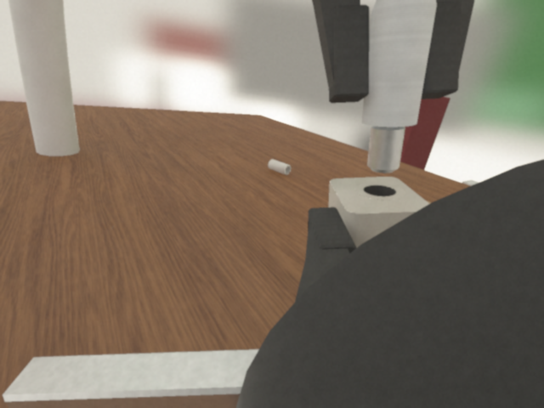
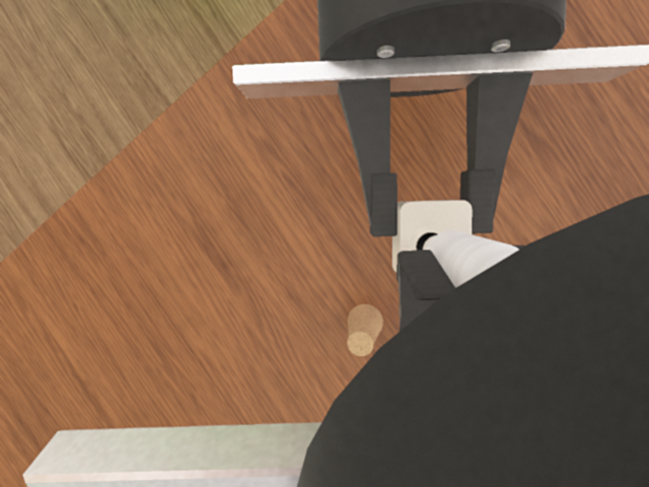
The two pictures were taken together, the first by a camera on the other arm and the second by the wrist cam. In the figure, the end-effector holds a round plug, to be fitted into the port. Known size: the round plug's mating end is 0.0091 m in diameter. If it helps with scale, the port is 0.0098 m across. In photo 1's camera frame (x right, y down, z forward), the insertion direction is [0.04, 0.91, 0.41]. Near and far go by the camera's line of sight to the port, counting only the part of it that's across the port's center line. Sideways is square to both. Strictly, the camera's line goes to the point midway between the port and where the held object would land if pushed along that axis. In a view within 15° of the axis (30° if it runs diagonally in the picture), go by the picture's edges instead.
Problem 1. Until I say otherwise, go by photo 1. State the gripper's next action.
It's lined up and straight, so push it straight in.
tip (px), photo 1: (382, 169)
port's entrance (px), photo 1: (379, 190)
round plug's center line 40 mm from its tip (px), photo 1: (402, 13)
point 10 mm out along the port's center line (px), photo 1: (383, 159)
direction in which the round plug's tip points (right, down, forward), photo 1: [0.04, 0.91, 0.41]
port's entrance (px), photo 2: (430, 246)
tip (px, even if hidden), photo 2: (436, 249)
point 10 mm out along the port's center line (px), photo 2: (439, 250)
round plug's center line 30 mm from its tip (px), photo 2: (474, 268)
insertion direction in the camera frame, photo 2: [0.03, -0.13, 0.99]
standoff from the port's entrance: 6.8 mm
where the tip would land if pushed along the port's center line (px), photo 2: (430, 246)
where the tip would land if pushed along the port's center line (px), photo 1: (379, 190)
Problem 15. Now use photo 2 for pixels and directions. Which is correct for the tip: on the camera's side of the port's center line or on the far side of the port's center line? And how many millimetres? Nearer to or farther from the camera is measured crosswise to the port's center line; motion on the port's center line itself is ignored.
camera's side, 0.1 mm
